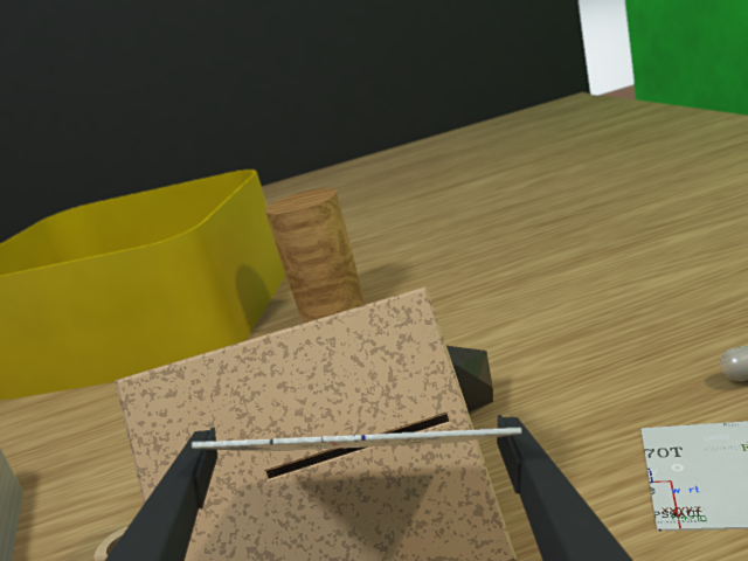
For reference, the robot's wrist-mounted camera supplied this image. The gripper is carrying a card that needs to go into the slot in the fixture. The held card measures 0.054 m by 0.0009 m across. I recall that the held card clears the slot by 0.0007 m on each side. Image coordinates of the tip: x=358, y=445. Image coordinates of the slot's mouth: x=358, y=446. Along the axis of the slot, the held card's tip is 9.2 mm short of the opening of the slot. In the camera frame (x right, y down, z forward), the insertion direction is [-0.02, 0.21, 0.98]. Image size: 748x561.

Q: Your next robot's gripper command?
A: Roll the card 14.8° counterclockwise, as seen from its rear end. Then slide it straight in.
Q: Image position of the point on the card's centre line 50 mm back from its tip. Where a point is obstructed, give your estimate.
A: x=358, y=442
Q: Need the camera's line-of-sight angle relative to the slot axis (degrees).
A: 0.6°
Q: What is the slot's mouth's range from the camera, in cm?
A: 21.6 cm
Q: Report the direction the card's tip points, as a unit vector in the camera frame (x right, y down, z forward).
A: [-0.03, 0.23, 0.97]
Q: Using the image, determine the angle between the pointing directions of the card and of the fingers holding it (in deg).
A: 32.8°
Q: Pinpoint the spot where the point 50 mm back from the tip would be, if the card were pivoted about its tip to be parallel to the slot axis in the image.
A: x=356, y=447
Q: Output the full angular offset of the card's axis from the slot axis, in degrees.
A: 1.3°
